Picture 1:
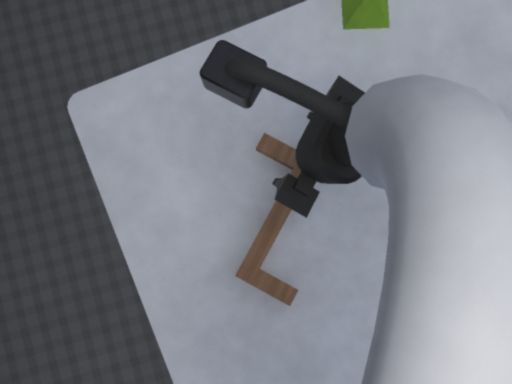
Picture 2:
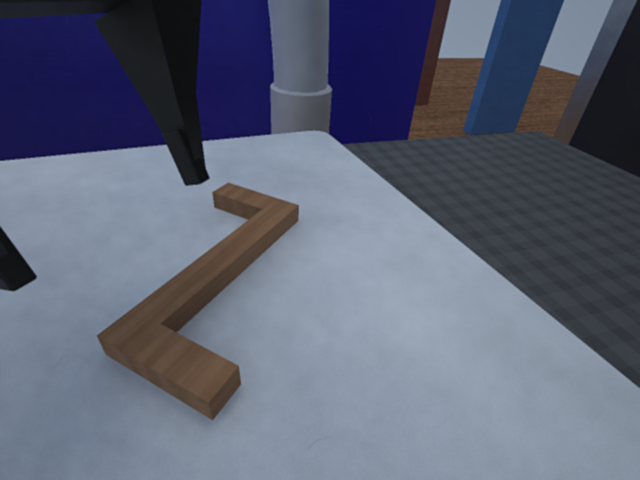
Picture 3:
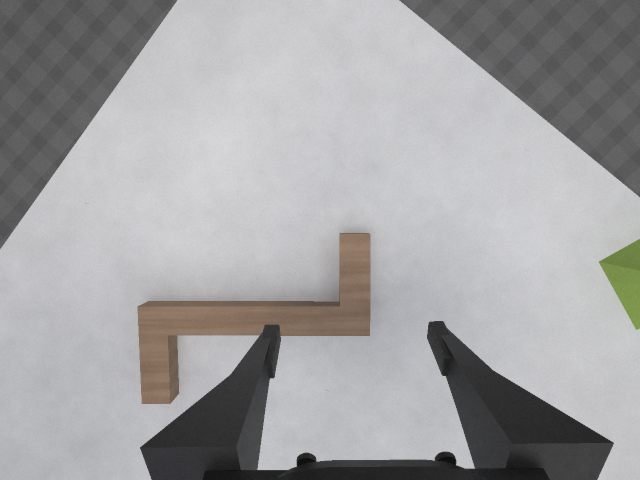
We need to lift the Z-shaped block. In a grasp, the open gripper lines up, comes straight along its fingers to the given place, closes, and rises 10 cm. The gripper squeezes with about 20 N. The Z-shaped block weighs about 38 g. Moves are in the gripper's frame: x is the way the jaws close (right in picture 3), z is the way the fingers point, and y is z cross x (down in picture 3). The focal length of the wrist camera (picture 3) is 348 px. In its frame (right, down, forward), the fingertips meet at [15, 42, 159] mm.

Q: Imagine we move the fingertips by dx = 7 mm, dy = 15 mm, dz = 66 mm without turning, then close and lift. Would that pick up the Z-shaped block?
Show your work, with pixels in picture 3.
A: Open fingertips: [304, 284] and [408, 282]
Their height above the table: 8 mm
Way in: clear.
The fingers overlap it by 8 mm from their tips.
Width at the pads: 18 mm
Once gripped, the pads press on it head-on.
Weight: about 38 g
Center of mass: [255, 317]
The pads can hold that.
Answer: Yes

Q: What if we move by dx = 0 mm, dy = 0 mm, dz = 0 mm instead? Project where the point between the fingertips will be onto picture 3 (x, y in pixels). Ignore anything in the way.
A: [353, 331]
